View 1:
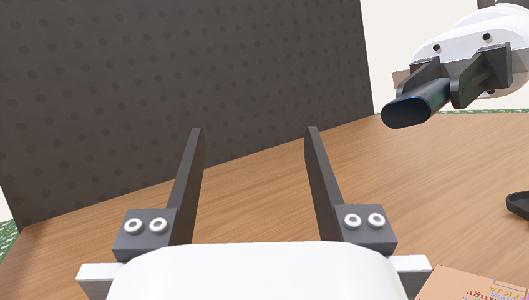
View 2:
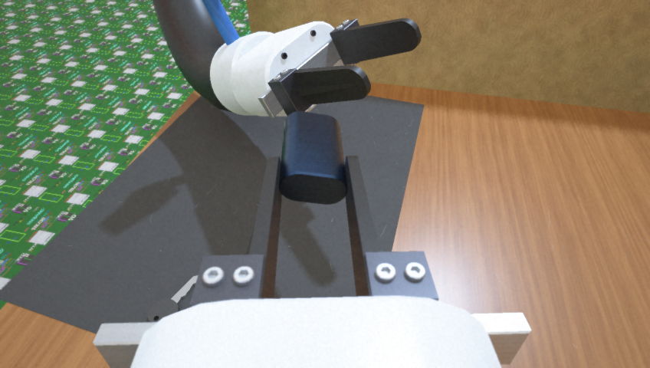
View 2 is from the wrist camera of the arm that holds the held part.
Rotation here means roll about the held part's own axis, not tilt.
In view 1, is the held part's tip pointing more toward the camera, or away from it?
Toward
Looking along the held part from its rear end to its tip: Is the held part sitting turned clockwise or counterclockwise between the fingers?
Clockwise
